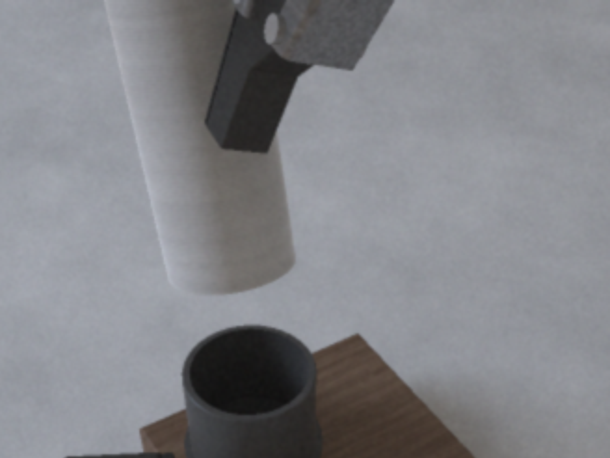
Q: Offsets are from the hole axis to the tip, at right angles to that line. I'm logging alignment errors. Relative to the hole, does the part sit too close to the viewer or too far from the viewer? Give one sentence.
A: It sits too close to the viewer.
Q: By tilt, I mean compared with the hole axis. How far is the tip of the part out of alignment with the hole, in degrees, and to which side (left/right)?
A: 6.2 degrees, right
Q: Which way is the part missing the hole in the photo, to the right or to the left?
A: It's missing it to the left.
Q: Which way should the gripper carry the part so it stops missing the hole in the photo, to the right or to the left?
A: It should carry it to the right.
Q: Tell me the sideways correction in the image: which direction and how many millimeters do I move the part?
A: Right, 2.4 mm
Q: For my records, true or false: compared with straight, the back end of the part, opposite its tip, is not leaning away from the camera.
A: False
